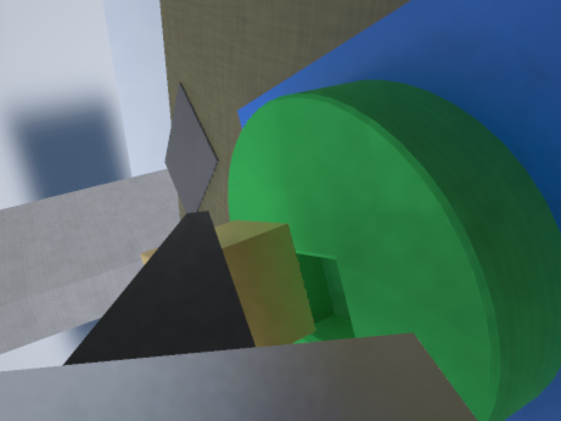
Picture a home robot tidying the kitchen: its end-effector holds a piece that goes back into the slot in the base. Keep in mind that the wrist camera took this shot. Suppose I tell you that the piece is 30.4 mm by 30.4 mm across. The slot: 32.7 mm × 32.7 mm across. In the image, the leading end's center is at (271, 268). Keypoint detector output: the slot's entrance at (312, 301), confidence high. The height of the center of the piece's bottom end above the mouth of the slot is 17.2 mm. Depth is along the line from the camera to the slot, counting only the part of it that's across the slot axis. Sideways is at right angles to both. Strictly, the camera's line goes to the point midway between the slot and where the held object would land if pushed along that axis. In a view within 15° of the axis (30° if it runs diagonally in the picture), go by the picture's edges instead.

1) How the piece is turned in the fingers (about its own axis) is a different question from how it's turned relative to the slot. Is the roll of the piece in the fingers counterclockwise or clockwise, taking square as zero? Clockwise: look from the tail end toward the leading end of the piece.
Counterclockwise
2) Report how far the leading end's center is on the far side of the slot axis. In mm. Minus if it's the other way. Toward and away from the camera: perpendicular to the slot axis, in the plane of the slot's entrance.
-16
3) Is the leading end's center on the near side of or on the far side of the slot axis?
Near side
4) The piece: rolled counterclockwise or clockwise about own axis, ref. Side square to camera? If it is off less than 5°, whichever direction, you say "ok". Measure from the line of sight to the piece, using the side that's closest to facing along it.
Clockwise
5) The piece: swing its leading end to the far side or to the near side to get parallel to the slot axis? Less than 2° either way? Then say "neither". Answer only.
neither
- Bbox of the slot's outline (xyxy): [276, 252, 357, 362]
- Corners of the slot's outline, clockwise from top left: (276, 252), (332, 261), (357, 362), (296, 331)
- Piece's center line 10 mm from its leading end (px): (244, 280)
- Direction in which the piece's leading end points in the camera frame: [0.89, -0.29, 0.36]
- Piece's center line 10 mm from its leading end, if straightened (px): (243, 279)
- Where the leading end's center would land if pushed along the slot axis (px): (317, 251)
